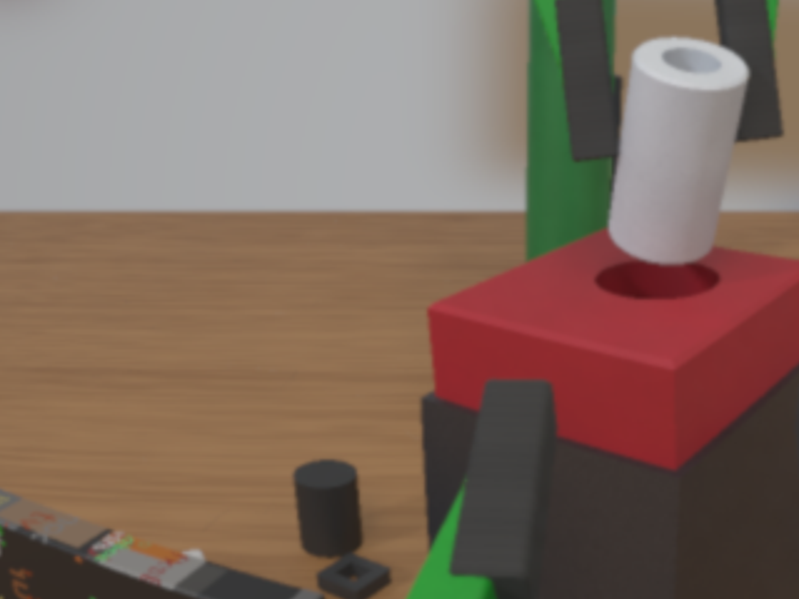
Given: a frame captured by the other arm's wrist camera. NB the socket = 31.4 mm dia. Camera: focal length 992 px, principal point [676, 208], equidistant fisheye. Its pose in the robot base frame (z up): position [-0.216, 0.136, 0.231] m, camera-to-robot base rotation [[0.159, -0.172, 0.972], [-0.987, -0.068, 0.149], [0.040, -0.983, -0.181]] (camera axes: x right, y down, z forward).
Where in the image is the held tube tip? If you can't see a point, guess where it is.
[661, 232]

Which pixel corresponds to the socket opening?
[657, 278]

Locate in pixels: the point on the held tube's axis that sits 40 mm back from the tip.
[687, 84]

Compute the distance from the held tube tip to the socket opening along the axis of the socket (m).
0.013 m

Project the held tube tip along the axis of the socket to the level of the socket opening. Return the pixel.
[662, 282]

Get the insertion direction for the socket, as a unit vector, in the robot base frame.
[0.09, -0.03, -1.00]

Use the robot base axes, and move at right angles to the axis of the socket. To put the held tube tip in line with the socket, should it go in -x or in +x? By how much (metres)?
+x, 0.003 m

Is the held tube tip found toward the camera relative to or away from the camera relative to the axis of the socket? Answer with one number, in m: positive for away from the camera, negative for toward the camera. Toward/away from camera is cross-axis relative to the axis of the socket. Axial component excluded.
-0.003

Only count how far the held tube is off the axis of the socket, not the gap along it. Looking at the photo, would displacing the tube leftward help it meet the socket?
Yes

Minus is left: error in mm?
1 mm

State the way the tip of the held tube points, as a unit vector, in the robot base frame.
[0.35, 0.17, -0.92]

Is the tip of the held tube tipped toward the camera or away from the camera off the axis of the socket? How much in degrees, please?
Away, 18°

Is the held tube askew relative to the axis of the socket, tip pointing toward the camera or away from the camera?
Away

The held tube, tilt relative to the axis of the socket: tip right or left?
Left
